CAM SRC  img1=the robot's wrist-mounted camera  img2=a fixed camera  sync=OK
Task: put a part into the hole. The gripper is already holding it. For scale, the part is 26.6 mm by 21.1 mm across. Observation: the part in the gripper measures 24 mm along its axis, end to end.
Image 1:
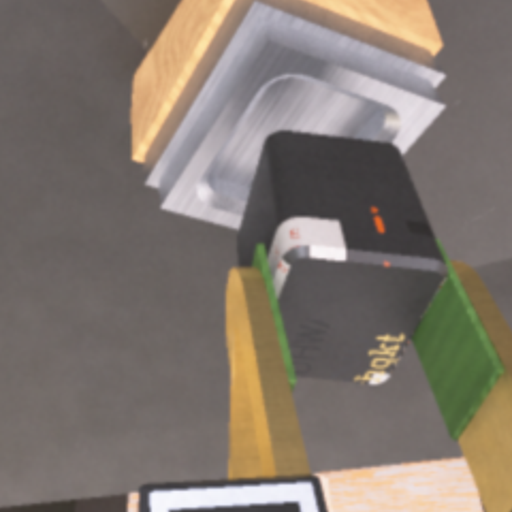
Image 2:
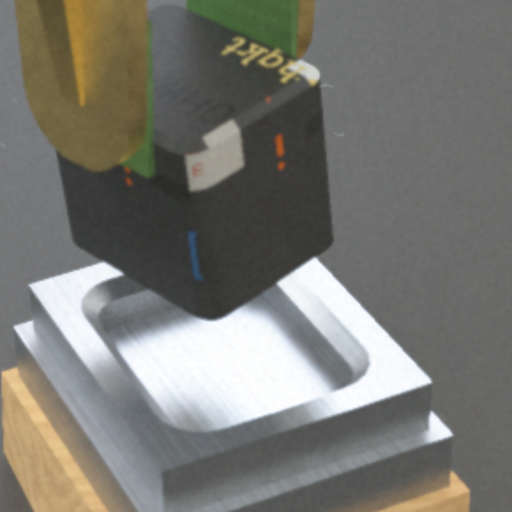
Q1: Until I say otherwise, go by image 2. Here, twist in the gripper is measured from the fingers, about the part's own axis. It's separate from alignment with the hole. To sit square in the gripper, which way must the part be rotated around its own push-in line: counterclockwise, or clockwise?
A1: It must be rotated counterclockwise, by 5 degrees.
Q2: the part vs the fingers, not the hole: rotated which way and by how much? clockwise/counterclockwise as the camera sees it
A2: clockwise, 5°
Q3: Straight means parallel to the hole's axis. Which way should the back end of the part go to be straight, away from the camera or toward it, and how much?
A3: Away from the camera, 2 degrees.
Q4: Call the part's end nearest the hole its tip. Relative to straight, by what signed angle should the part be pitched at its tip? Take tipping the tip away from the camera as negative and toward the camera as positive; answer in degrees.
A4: +2°
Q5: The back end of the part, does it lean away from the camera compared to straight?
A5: No
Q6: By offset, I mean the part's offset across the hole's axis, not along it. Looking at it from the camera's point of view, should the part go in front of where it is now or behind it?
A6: front
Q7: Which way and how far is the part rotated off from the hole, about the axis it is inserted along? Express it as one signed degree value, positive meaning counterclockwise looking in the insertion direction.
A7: +17°
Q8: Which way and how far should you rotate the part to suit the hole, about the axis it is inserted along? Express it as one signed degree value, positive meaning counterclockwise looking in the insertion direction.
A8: -17°
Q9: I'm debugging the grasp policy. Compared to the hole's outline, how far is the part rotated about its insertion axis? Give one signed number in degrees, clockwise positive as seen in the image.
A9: -17°
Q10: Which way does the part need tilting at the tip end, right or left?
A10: Left
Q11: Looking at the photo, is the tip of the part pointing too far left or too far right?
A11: It's pointing too far right.
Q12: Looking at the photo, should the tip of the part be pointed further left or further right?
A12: It should be pointed further left.
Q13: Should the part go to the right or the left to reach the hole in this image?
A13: The right
